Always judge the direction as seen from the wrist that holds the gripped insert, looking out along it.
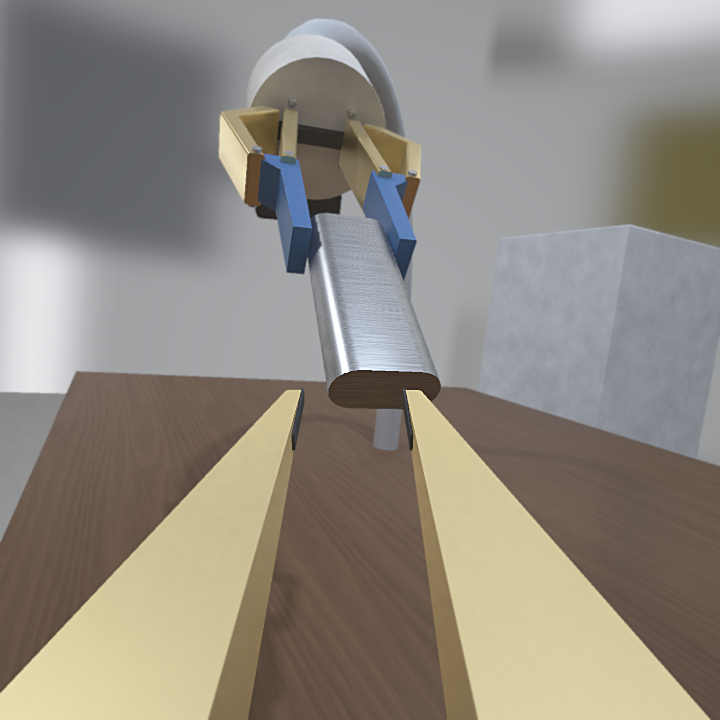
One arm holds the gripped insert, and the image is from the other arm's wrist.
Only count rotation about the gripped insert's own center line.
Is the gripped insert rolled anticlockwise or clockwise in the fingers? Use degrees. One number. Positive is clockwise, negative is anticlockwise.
0
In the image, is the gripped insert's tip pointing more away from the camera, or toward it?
toward
